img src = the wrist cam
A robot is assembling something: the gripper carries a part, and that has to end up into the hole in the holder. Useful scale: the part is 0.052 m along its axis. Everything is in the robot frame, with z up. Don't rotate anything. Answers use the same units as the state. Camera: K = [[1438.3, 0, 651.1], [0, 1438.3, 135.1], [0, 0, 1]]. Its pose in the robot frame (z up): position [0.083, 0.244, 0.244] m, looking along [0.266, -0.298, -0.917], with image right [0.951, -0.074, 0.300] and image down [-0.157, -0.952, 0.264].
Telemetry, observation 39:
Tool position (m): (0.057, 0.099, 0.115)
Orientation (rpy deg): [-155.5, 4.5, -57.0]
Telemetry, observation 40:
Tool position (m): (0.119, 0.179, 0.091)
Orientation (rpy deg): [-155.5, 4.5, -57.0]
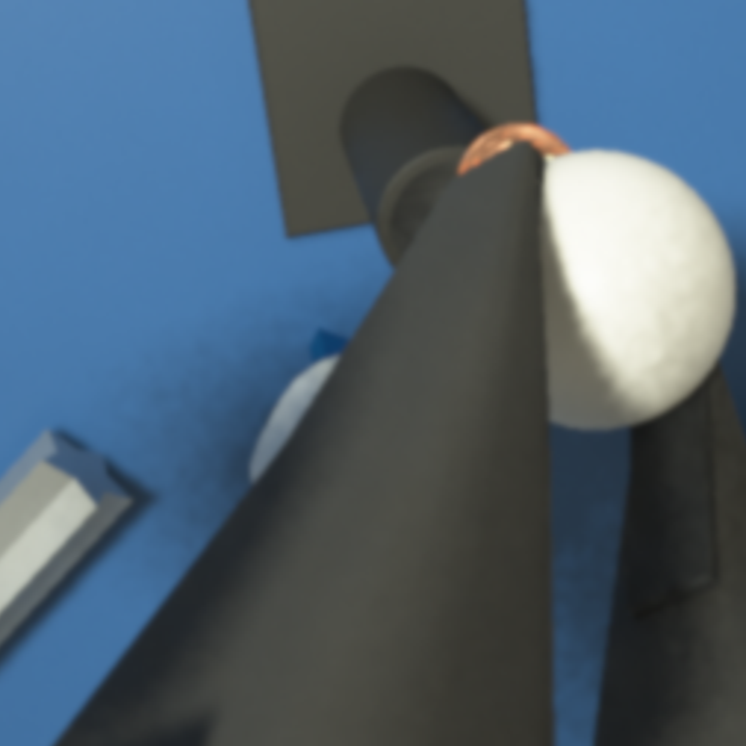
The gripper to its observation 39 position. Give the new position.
(0.057, 0.099, 0.115)
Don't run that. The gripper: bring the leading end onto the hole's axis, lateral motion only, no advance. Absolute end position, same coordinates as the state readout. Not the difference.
(0.111, 0.173, 0.091)
